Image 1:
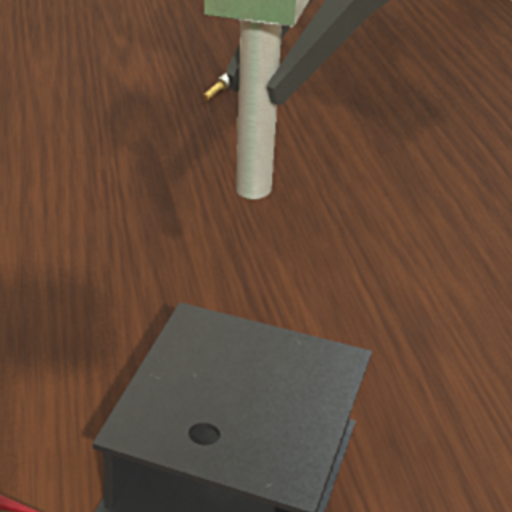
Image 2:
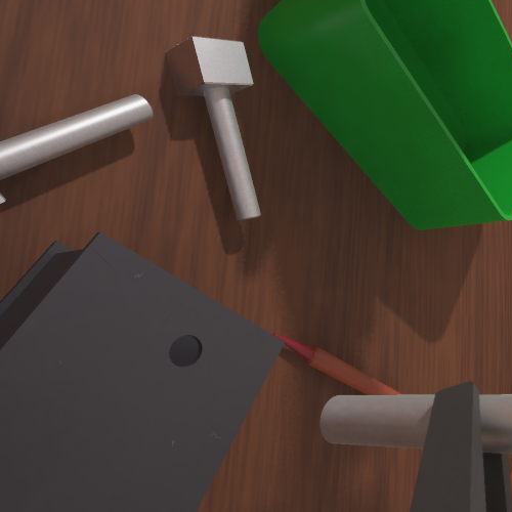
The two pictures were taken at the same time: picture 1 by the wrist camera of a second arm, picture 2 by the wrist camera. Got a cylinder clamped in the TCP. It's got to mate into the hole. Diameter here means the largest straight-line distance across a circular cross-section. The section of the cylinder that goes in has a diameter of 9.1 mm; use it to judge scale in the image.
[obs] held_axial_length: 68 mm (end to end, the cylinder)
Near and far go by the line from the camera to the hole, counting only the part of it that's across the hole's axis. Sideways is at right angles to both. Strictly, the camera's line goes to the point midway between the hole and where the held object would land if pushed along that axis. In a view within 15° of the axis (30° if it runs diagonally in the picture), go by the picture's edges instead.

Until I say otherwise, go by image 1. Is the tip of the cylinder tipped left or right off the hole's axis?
Right
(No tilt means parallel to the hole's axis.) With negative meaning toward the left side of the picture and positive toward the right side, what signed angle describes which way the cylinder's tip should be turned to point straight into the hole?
-3°
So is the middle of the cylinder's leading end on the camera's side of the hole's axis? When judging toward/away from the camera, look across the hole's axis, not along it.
No
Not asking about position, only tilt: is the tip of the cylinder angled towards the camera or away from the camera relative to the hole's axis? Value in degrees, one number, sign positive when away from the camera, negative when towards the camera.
6
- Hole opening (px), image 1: (204, 433)
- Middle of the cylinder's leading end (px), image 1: (253, 189)
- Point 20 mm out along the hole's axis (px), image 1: (208, 385)
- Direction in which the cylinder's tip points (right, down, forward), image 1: [0.09, 0.69, 0.72]
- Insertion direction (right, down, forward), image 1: [0.02, 0.75, 0.66]
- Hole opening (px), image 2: (186, 350)
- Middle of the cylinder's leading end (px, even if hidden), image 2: (335, 419)
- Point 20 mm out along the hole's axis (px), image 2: (221, 354)
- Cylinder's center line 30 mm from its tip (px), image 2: (463, 422)
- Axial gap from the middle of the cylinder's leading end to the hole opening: 80.0 mm
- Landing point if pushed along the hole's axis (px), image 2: (148, 384)
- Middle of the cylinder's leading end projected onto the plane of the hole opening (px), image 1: (229, 411)
